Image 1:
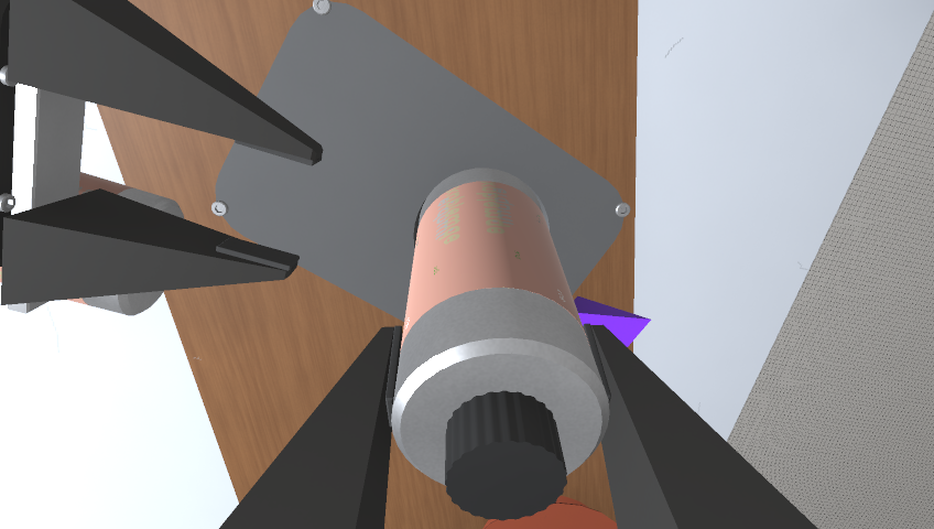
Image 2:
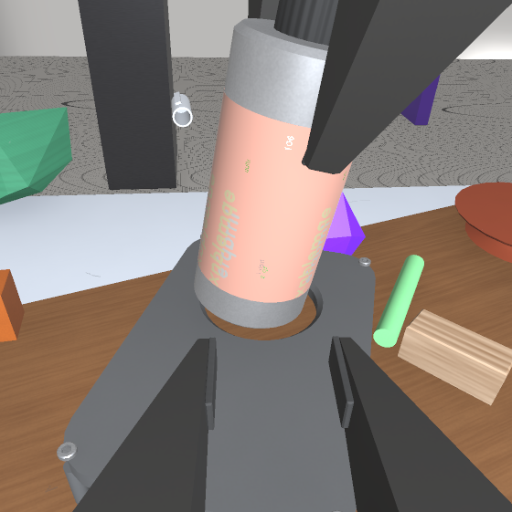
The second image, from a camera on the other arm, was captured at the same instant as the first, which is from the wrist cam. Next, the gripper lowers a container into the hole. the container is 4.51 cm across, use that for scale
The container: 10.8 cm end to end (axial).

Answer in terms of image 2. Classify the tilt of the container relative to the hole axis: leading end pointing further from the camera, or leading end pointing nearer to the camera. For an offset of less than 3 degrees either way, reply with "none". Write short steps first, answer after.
Leading end at [248, 294]
50 mm back along its center line: [276, 181]
If it were straight, that would be at [252, 179]
The difference has a component of 1.1 px further from the camera
At about 1.22 px/mm, that's 1.1 / 1.22 = 0.9 mm
Its rear end leans asin(0.9 / 50) = 1° that way, so its leading end points nearer to the camera
Final answer: none
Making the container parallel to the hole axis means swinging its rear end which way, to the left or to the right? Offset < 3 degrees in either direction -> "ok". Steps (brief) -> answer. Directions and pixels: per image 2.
Leading end at [248, 294]
50 mm back along its center line: [276, 181]
If it were straight, that would be at [252, 179]
The difference has a component of 23.8 px to the right
At about 2.91 px/mm, that's 23.8 / 2.91 = 8.2 mm
Its rear end leans asin(8.2 / 50) = 9° that way, so its leading end points to the left
Final answer: left
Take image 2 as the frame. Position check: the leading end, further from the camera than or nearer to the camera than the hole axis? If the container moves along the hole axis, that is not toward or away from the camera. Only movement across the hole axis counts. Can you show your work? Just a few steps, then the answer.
Image 2: leading end at [248, 294], hole at [261, 297]
Image 1: leading end at [480, 225], hole at [482, 237]
Let g be the gap along the axis, d the offset away from image 2's camera, and s the offset to the right in image 2
s ≈ -5.3 mm
In image 2 it looks 1.0 mm out along the axis: 0.78 g + 0.62 d + 0.01 s = 1.0
In image 1 it looks 0.8 mm across the axis (right is positive): 0.8 d - 0.6 s = 0.8
Solving: g = 3.7 mm, d = -3.0 mm
Final answer: nearer
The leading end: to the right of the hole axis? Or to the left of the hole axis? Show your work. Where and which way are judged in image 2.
Leading end at [248, 294], hole at [261, 297]
Gap along the axis ≈ 3.7 mm
Pushed straight in, it lands at [248, 301]
Its miss has a component of 12.7 px to the left
Scale that way ≈ 2.42 px/mm
Offset = 12.7 / 2.42 = 5.2 mm
Final answer: left
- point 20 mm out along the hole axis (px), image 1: [487, 255]
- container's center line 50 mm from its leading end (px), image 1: [488, 303]
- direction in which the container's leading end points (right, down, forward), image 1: [-0.02, -0.51, 0.86]
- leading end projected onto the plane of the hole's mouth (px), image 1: [480, 222]
